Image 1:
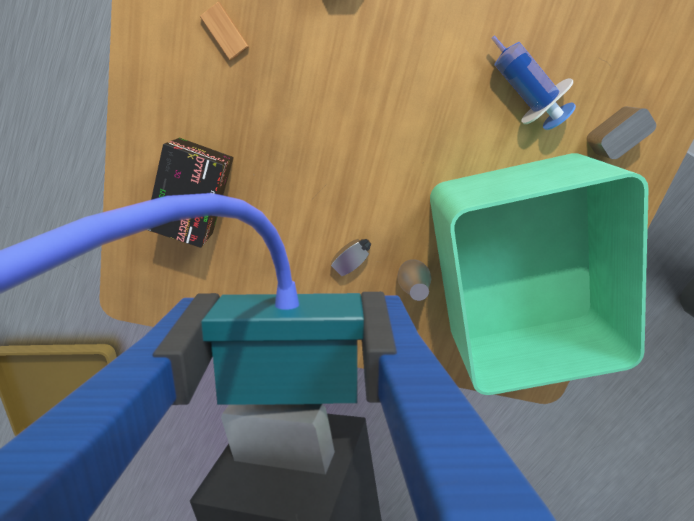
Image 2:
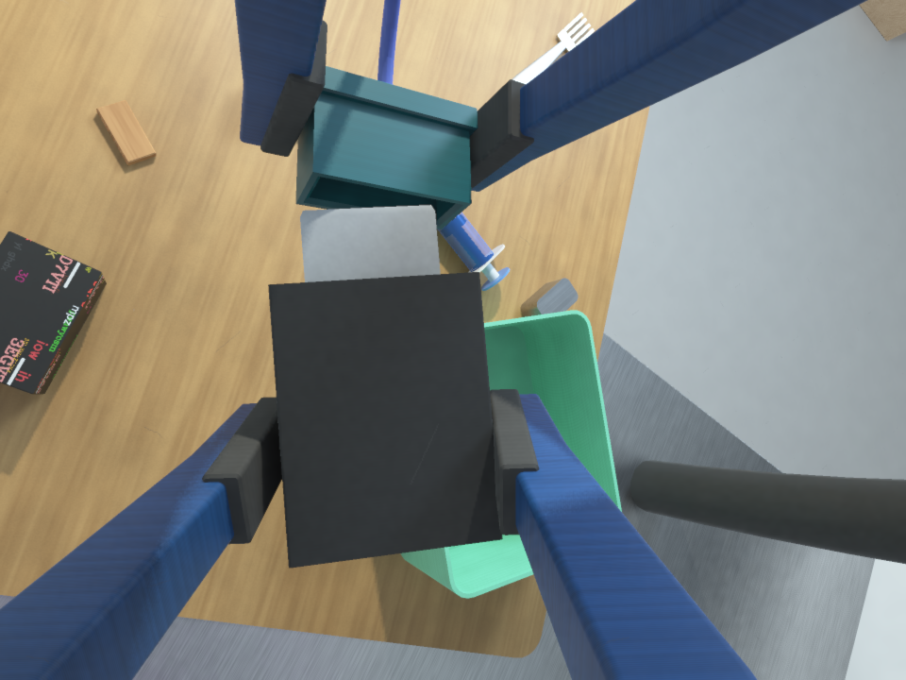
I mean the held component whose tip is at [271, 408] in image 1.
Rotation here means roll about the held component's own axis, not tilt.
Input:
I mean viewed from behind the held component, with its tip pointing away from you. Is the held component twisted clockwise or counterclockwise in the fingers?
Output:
clockwise
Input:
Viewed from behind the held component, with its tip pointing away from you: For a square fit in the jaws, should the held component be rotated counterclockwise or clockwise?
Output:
counterclockwise
